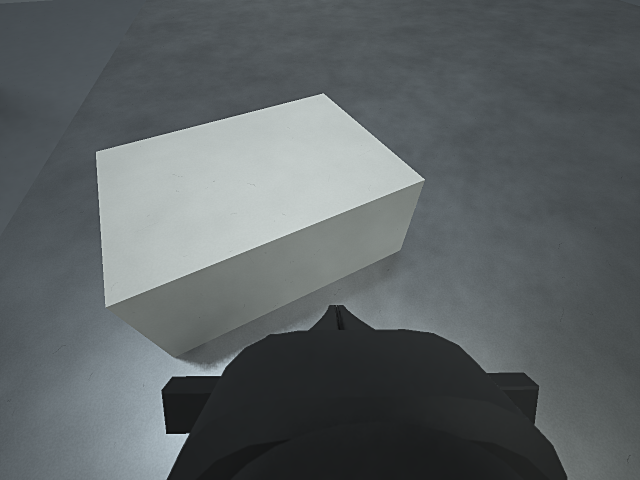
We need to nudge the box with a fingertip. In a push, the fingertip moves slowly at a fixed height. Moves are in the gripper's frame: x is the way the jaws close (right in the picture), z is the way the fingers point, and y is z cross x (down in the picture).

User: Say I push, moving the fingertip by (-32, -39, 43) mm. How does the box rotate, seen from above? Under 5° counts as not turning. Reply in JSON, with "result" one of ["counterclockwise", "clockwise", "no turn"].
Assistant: {"result": "no turn"}

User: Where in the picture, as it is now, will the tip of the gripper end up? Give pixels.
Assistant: (274, 213)

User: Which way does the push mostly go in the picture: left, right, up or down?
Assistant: up

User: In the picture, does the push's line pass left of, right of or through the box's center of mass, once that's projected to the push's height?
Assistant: Through it
